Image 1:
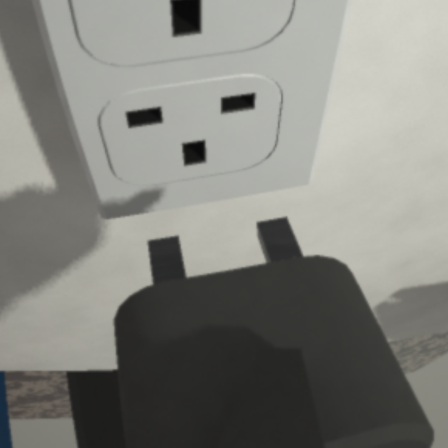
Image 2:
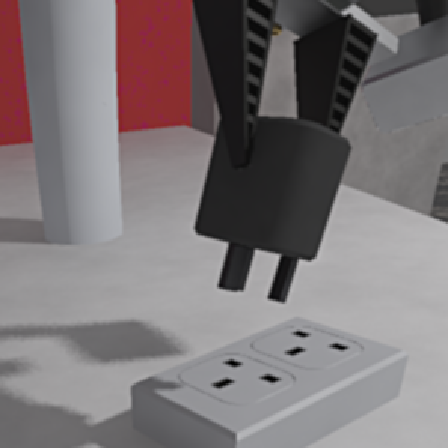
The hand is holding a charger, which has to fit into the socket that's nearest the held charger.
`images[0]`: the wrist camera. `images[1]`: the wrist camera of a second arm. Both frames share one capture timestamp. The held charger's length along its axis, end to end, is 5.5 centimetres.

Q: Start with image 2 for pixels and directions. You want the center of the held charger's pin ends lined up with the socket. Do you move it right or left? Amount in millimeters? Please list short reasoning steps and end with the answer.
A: Tip at (239, 292), socket at (235, 377)
Gap along the axis ≈ 35.6 mm
Pushed straight in, it lands at (235, 377)
Its miss has a component of 0.2 px left
Scale that way ≈ 2.36 px/mm
Offset = 0.2 / 2.36 = 0.1 mm
So: right, 0.1 mm
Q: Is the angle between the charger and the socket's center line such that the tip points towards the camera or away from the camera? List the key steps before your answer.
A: If it were straight, the charger would be seen about 72° from end-on
It's seen about 87° from end-on
Its rear end leans 87 - 72 = 15° away from the camera, so its tip points towards the camera
So: towards
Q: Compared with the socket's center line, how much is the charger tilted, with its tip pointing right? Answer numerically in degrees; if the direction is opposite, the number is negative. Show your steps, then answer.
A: Tip at (239, 292)
50 mm back along its center line: (281, 144)
If it were straight, that would be at (247, 141)
The difference has a component of 34.6 px right
At about 2.95 px/mm, that's 34.6 / 2.95 = 11.7 mm
Its rear end leans asin(11.7 / 50) = 14° that way, so its tip points left
So: -14
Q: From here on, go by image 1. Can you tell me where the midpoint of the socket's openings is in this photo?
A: (193, 135)
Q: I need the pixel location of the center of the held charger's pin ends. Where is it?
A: (222, 267)
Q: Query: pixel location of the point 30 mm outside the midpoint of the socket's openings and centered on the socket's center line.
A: (217, 244)
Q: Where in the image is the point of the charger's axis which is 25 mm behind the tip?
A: (248, 361)
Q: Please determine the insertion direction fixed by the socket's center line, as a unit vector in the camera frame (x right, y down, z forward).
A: [-0.28, -0.77, 0.57]
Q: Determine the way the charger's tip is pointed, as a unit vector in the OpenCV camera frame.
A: [-0.29, -0.50, 0.81]
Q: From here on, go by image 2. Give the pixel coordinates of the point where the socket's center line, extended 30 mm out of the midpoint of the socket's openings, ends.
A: (239, 307)
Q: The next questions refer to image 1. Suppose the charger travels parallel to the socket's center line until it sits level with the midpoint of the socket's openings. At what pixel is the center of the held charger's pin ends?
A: (192, 135)
